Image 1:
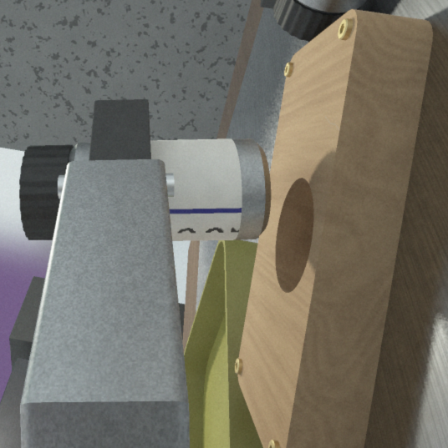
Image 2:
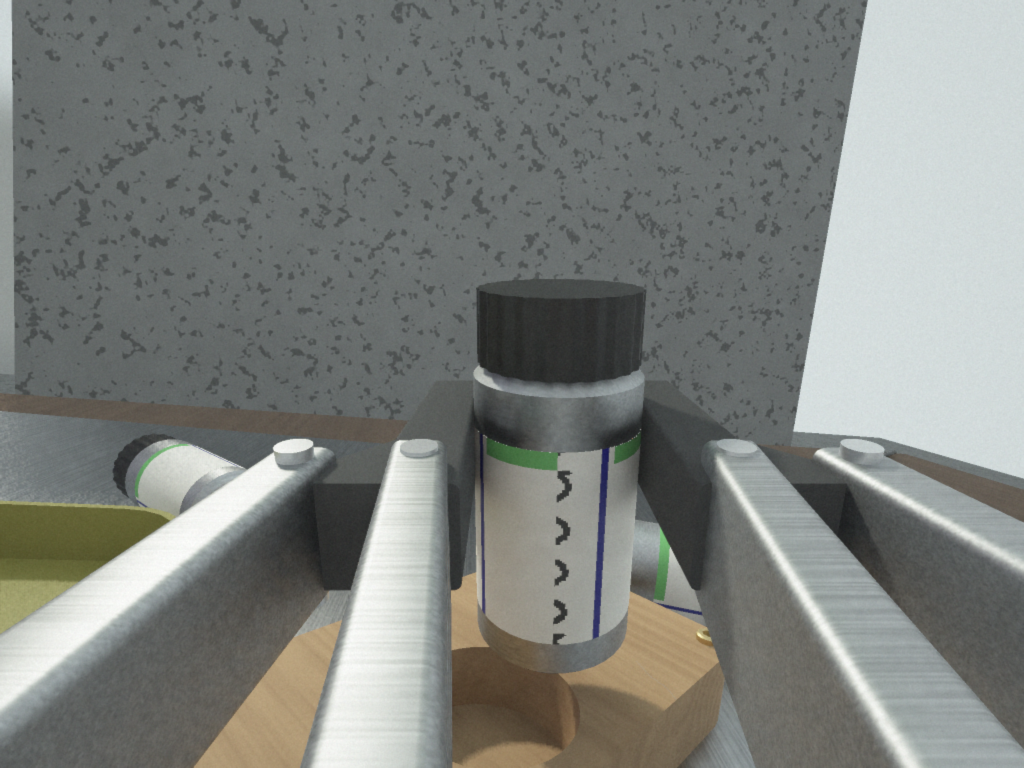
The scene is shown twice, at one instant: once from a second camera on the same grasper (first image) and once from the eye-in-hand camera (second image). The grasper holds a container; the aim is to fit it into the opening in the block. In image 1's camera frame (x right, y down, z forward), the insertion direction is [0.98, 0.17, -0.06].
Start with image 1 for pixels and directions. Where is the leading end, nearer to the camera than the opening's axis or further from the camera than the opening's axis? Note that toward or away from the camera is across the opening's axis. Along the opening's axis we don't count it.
Nearer

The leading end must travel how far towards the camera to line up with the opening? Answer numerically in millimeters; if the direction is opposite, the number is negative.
-3.9

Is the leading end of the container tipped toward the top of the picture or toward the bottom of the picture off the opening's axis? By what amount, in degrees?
Up, 11 deg

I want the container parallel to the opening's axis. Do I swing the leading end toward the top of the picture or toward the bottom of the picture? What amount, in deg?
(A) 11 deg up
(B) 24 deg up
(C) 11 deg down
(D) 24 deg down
C

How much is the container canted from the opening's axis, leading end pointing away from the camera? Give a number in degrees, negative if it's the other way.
+1

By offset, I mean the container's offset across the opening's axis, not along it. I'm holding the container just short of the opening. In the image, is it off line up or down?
up

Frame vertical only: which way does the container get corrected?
Toward the bottom
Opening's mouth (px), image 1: (292, 234)
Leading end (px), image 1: (259, 188)
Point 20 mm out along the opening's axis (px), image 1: (222, 222)
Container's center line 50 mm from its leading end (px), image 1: (80, 191)
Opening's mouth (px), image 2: (490, 699)
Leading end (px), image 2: (551, 625)
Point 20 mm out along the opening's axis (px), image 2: (502, 597)
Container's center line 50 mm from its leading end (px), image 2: (557, 373)
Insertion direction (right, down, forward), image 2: [-0.10, 0.99, 0.13]
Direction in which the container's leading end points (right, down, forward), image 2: [0.00, 0.96, 0.29]
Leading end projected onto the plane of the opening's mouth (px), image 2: (544, 683)
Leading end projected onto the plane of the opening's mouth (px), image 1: (302, 195)

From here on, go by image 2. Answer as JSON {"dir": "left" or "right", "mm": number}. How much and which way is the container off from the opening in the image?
{"dir": "right", "mm": 9.6}

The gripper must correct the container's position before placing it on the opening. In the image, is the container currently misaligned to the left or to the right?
To the right
